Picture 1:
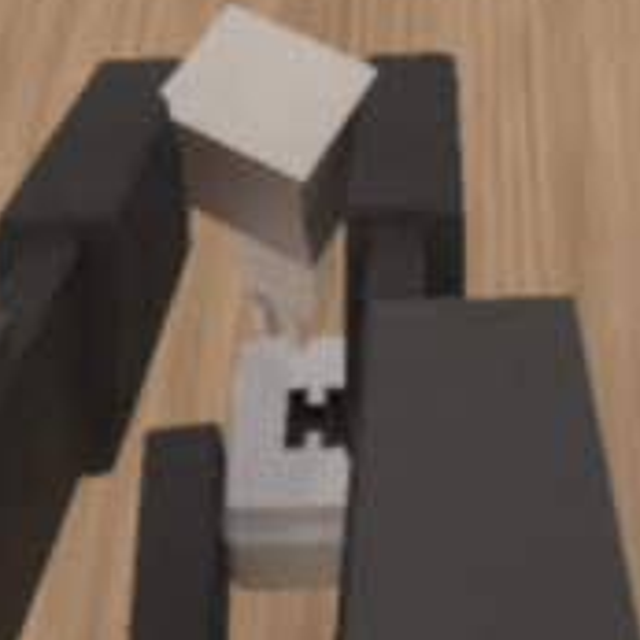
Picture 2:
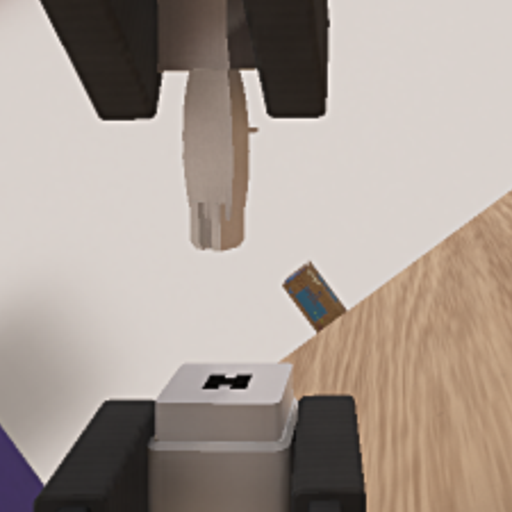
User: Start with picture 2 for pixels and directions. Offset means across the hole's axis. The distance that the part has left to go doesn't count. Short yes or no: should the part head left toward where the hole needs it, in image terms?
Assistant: No
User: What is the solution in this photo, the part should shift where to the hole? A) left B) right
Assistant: B
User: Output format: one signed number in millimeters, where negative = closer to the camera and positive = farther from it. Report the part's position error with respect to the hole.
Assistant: 1
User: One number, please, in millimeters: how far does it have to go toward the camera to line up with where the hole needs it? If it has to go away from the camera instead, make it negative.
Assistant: +1 mm
